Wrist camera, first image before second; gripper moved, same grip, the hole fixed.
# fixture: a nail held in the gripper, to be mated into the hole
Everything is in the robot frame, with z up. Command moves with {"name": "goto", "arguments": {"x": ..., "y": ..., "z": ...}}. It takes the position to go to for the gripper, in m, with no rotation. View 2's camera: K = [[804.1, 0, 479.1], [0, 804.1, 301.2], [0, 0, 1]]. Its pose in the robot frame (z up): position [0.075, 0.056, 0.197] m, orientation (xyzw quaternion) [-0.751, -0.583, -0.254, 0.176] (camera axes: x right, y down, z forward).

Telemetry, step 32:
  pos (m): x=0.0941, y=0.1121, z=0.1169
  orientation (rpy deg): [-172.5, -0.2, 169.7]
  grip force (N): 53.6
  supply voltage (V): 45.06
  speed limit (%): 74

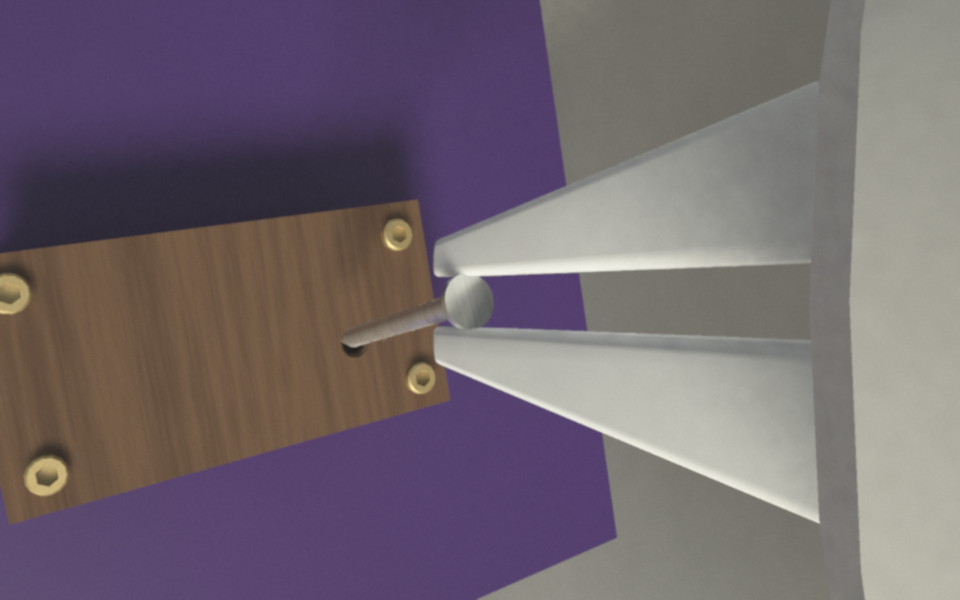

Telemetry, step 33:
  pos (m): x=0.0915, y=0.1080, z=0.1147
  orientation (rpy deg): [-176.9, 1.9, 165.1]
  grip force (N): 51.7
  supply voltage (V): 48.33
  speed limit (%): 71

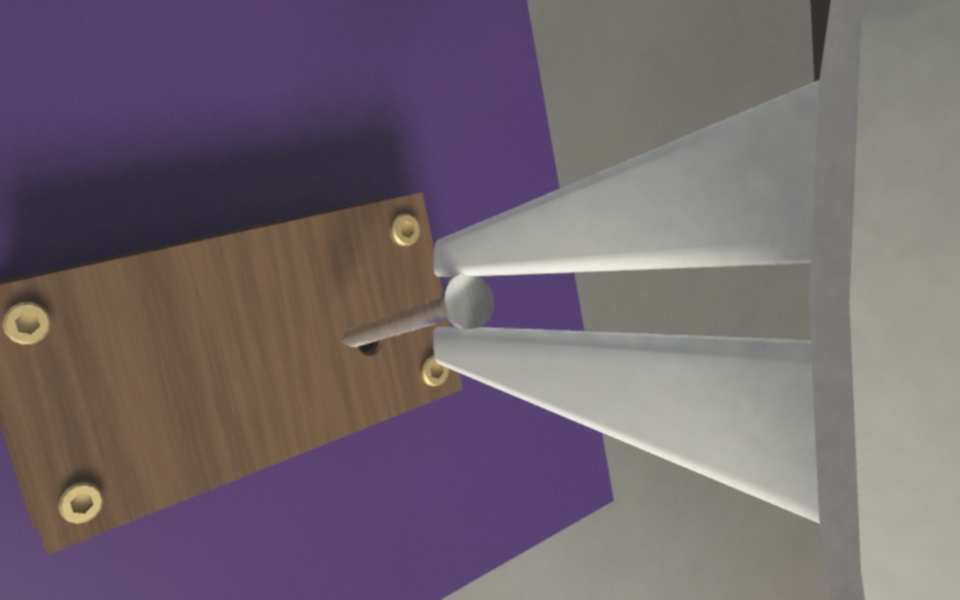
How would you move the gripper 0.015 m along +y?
{"name": "goto", "arguments": {"x": 0.0915, "y": 0.1230, "z": 0.1147}}

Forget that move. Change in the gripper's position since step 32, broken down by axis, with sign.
x=-0.0026, y=-0.0041, z=-0.0022

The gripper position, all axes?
x=0.0915, y=0.1080, z=0.1147

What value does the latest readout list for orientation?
[-176.9, 1.9, 165.1]
